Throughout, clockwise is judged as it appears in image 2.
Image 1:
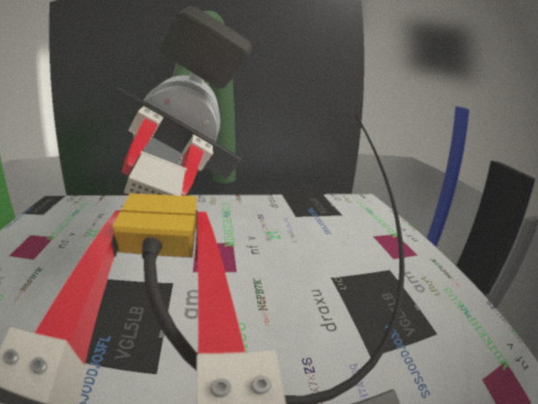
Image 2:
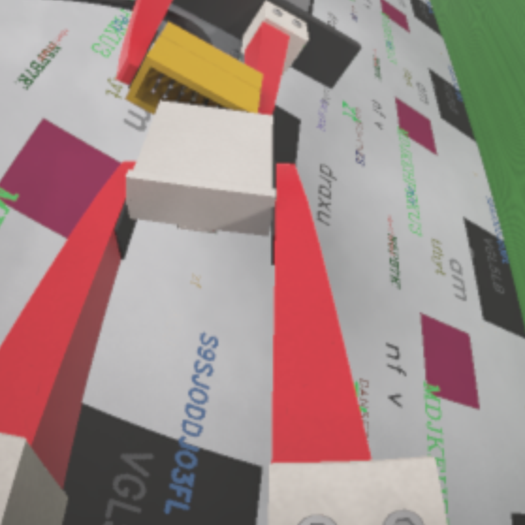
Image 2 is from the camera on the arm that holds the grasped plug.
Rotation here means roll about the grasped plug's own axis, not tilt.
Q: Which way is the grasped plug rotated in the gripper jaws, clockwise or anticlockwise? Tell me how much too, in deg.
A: clockwise, 8°
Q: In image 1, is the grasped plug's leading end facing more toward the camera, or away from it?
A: toward
